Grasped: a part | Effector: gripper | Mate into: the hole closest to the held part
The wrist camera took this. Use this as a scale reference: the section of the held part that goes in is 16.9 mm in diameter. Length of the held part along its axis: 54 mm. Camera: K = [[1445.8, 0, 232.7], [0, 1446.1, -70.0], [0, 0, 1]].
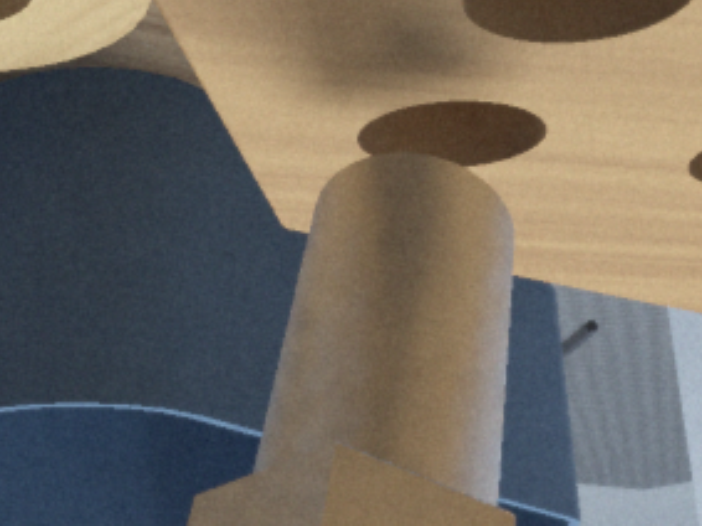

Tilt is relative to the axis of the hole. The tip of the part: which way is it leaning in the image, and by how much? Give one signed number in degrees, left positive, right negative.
-7.9°
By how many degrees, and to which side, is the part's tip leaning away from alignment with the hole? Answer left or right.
7.9 degrees, right
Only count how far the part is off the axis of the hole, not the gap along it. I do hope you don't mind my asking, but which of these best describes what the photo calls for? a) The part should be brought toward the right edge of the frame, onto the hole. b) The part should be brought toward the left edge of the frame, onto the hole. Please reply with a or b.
a
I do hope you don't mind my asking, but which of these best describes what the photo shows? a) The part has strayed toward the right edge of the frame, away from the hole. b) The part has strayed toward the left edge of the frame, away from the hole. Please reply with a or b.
b
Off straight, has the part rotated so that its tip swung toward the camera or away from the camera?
Away from the camera
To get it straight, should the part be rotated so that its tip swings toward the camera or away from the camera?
Toward the camera
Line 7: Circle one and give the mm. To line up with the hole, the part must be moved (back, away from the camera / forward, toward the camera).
Back, away from the camera, 6.7 mm
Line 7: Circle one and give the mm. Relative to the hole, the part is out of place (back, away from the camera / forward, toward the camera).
Forward, toward the camera, 6.7 mm
